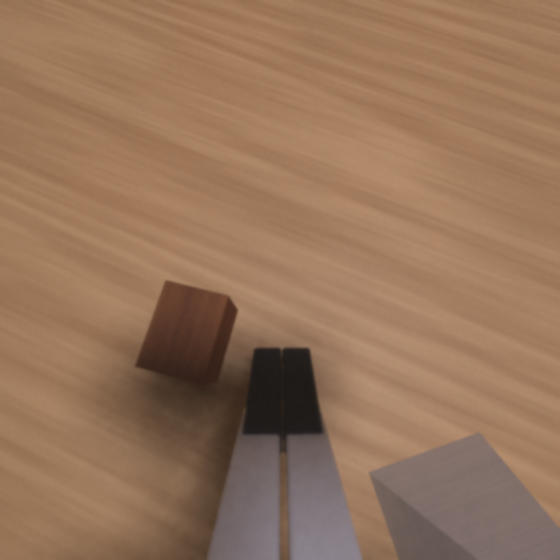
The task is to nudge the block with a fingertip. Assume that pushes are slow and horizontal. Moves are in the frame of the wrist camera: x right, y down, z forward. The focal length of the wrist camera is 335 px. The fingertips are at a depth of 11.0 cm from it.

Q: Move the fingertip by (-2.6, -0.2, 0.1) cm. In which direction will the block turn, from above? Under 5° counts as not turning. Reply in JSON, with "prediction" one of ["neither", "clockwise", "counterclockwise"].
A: {"prediction": "clockwise"}
